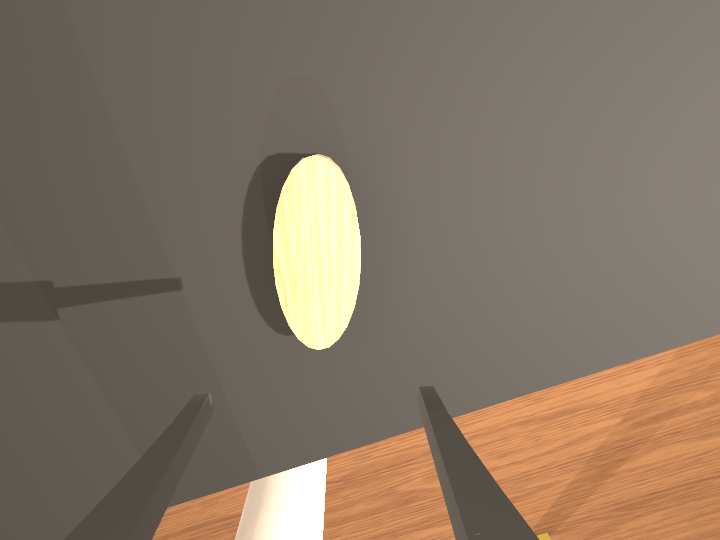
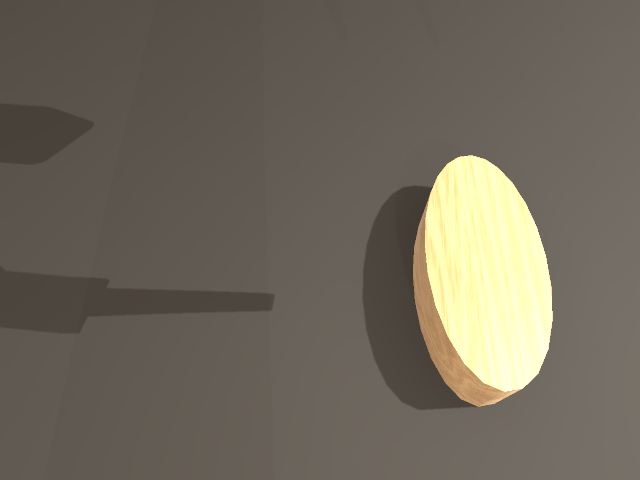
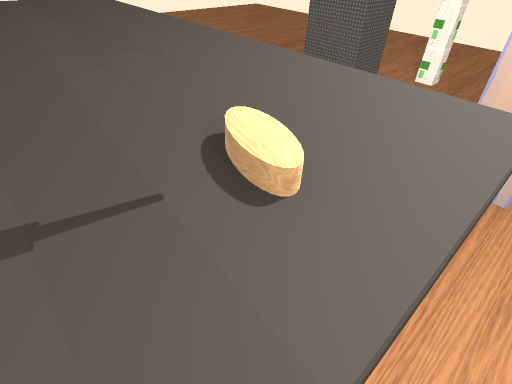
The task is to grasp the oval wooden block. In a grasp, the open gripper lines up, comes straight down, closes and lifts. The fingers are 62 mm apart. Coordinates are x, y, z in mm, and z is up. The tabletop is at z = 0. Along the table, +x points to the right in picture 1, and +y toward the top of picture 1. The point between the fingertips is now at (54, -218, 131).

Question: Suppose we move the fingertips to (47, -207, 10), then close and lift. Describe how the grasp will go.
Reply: It's held firmly, and lifts cleanly.

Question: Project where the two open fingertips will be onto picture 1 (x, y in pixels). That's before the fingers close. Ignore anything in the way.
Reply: (267, 253) and (369, 251)

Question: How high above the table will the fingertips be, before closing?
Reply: 10 mm

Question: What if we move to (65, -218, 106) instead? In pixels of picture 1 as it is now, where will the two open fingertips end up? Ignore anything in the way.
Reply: (266, 355) and (435, 350)

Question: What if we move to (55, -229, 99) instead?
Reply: (245, 370) and (402, 365)

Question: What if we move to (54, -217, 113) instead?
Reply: (229, 363) and (408, 358)

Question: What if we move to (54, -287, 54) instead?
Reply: (275, 411) and (385, 407)

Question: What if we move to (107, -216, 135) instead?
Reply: (390, 400) and (597, 393)

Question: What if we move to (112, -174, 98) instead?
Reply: (394, 230) and (567, 227)
